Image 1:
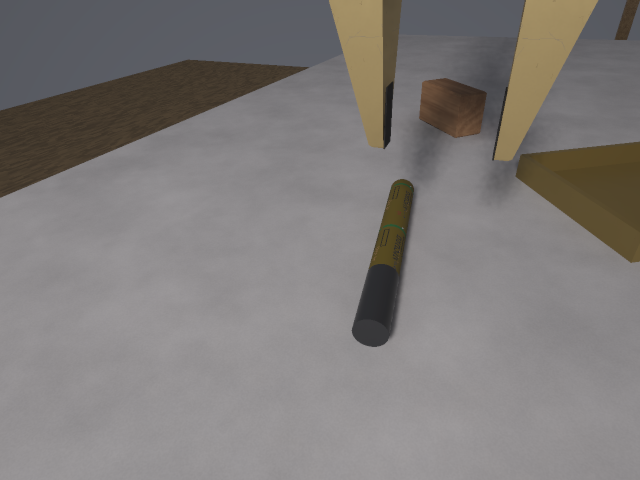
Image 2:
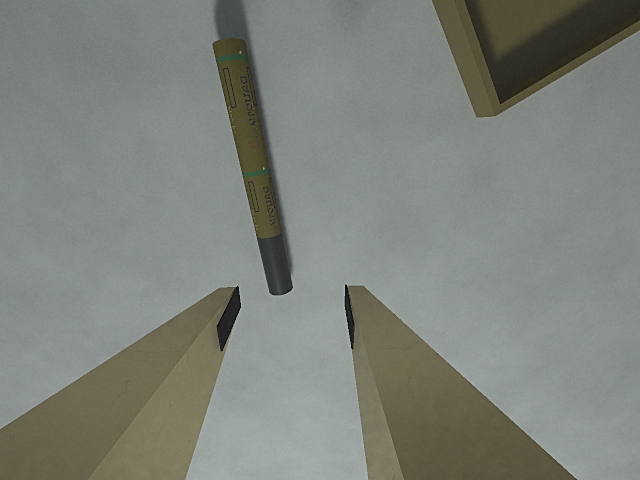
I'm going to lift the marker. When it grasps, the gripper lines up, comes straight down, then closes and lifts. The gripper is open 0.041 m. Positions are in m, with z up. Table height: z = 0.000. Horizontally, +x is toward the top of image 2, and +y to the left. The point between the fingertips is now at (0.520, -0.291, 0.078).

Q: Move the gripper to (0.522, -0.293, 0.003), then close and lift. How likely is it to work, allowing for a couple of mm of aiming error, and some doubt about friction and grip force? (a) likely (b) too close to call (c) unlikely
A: c

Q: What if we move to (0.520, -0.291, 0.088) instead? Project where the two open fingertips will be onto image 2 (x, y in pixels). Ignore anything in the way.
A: (232, 312) and (347, 310)

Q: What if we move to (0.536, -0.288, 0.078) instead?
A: (226, 259) and (336, 258)
